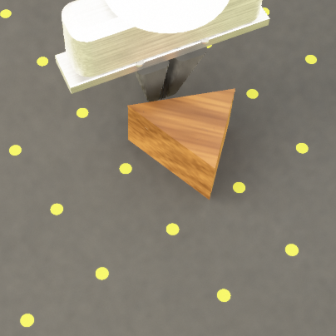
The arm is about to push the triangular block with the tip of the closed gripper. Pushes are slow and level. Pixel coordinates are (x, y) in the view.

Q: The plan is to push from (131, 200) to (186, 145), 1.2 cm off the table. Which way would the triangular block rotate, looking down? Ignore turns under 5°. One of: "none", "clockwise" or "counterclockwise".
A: none
